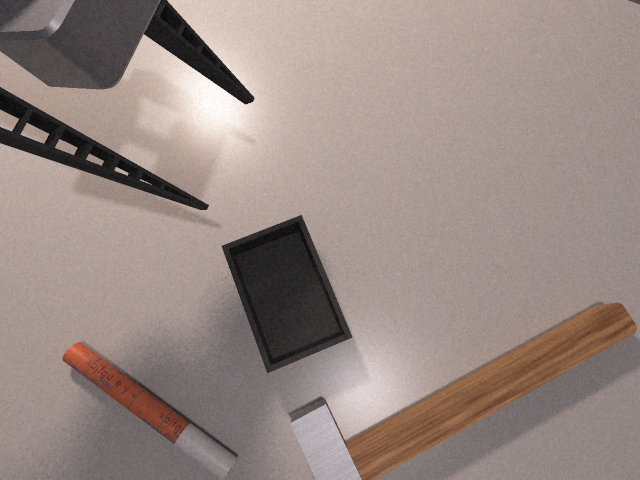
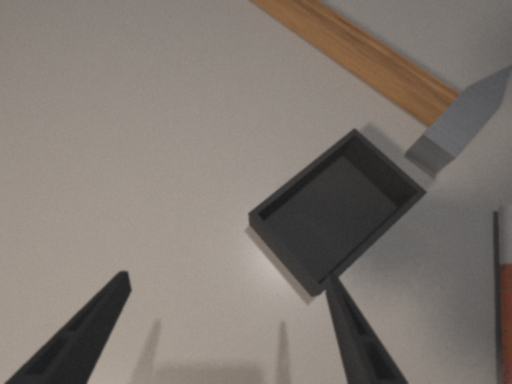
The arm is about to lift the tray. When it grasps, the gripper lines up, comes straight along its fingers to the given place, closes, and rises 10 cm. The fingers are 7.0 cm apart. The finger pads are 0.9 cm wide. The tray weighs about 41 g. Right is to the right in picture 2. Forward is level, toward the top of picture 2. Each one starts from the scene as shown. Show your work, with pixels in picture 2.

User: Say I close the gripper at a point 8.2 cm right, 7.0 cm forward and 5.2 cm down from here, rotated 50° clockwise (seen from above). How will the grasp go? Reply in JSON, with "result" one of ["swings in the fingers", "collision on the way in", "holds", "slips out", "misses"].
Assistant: Open fingertips: [334, 130] and [421, 211]
Their height above the table: 3.7 cm
Way in: clear.
Between the pads: nothing. They close 1.1 cm short of it.
Answer: {"result": "misses"}

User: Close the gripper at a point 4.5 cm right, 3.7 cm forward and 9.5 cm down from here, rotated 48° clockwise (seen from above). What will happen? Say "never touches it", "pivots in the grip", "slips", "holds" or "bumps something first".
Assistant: Open fingertips: [272, 202] and [343, 277]
Their height above the table: -0.5 cm
Way in: a finger hits the table at [334, 288].
Answer: bumps something first

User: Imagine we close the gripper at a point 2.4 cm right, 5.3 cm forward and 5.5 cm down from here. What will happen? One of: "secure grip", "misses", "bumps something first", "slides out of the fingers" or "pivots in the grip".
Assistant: Open fingertips: [221, 195] and [339, 197]
Their height above the table: 3.4 cm
Way in: clear.
Between the pads: nothing. They close 0.6 cm to the side of it.
Answer: misses

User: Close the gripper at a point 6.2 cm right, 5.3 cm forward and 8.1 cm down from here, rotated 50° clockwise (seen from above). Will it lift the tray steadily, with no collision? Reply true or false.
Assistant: Open fingertips: [298, 173] and [372, 251]
Their height above the table: 0.9 cm
Way in: clear.
The fingers overlap it by 3.0 cm from their tips.
Width at the pads: 6.2 cm
Once gripped, the pads press on it head-on.
Weight: about 41 g
Center of mass: [332, 211]
The pads can hold that.
Answer: true

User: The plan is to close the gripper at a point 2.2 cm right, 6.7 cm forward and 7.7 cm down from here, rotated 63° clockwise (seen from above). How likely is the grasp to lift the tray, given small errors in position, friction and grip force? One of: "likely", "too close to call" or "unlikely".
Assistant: Open fingertips: [251, 148] and [298, 234]
Their height above the table: 1.2 cm
Way in: a finger hits the tray at [275, 243].
Answer: unlikely
